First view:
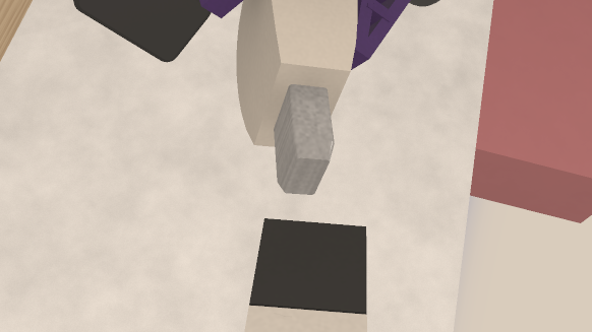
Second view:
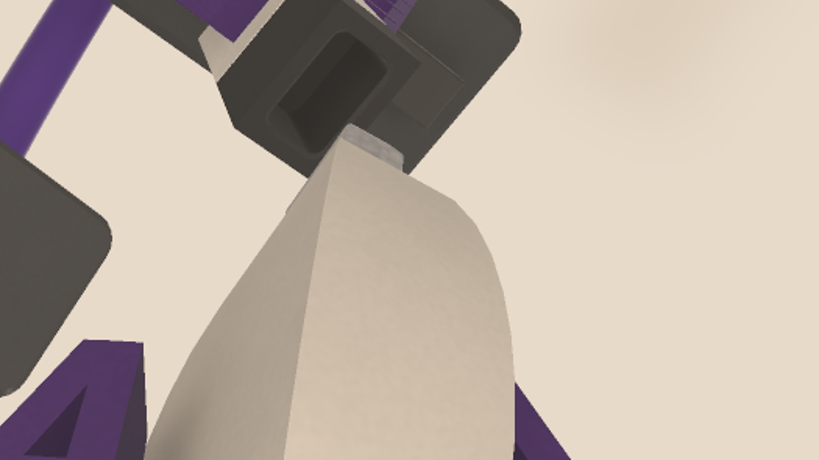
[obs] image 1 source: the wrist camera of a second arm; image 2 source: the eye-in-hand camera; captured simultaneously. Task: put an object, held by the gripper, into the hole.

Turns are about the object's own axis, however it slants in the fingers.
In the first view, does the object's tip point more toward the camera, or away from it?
Toward
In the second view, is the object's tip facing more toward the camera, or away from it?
Away
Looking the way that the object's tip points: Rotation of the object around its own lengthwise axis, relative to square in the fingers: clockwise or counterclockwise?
Clockwise
